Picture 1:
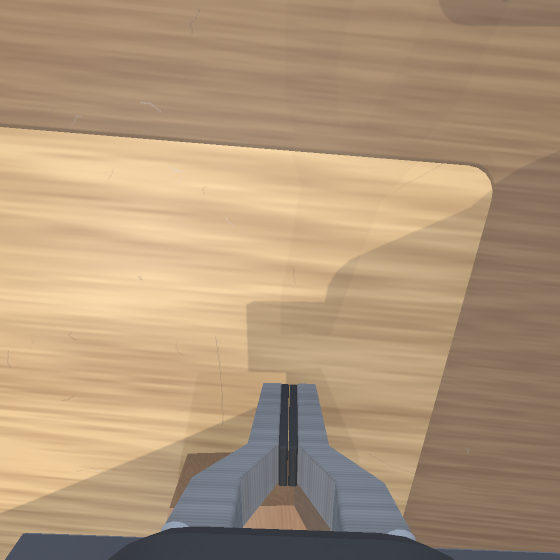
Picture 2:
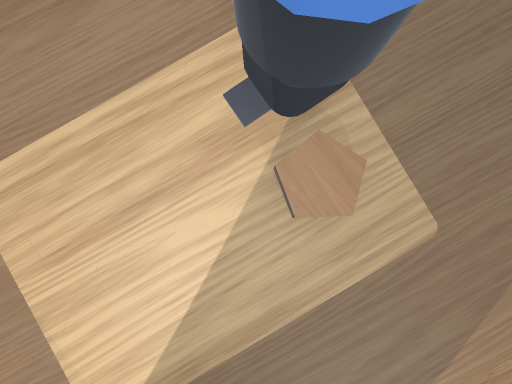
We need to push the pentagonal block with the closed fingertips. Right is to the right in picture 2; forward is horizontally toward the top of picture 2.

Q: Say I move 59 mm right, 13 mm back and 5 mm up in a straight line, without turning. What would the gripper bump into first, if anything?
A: Nothing
